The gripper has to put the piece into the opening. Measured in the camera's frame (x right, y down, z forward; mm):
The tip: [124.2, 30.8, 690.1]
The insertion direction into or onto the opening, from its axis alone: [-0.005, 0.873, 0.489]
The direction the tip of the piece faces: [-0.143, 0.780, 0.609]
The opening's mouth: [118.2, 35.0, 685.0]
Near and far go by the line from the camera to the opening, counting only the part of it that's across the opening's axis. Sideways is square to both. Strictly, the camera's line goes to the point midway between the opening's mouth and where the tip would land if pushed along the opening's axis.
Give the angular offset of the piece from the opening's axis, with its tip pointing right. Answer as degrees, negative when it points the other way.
-9.6
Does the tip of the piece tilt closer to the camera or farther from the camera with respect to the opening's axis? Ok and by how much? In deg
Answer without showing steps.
6.9° farther
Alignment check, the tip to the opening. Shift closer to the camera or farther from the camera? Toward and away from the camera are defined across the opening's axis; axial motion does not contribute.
closer
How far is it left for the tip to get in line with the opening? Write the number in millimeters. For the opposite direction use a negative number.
4.6
